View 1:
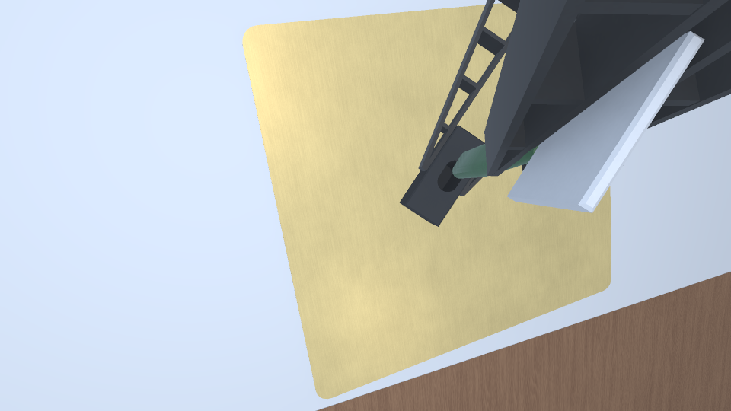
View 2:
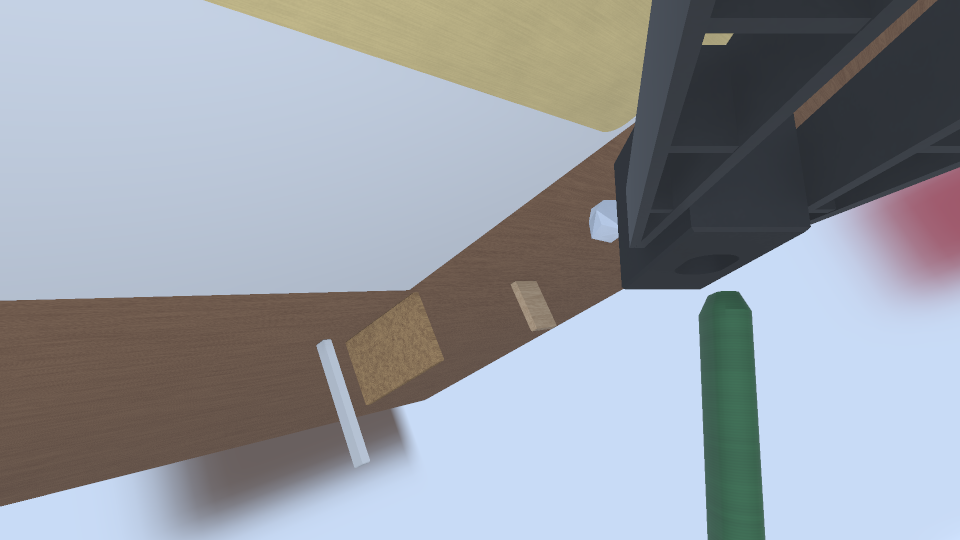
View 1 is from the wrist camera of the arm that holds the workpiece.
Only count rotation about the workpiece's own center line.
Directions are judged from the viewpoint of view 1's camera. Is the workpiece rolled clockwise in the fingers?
Yes

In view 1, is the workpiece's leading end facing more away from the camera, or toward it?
Away

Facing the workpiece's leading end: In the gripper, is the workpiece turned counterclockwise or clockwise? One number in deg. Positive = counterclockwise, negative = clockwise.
31
